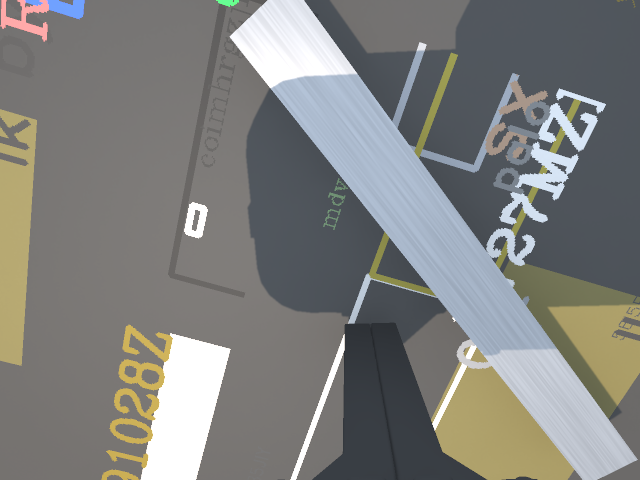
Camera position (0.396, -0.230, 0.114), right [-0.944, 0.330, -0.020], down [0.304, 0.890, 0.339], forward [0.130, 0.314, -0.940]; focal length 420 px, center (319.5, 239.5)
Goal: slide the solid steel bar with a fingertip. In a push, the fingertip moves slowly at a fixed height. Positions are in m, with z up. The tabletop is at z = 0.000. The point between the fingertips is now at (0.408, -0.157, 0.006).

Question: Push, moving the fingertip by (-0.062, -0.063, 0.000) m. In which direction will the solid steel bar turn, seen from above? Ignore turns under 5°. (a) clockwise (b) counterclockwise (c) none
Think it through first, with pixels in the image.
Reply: The push goes from (370, 345) to (546, 52).
In the image, it goes mostly up.
The center of mass is at (460, 272).
The push's line passes left of the center of mass.
Pushing up, left of the center of mass, turns it clockwise.
Answer: a
